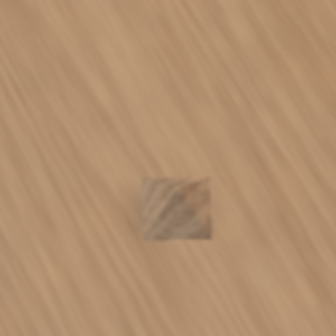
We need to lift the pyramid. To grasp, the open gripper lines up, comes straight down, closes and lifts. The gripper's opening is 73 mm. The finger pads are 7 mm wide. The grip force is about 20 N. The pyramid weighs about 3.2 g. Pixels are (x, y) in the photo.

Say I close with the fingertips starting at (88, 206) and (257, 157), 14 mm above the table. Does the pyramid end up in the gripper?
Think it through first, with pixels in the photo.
Way in: clear.
The fingers overlap it by 3 mm from their tips.
They meet a corner or a slope.
That's too steep for friction to hold.
Answer: No
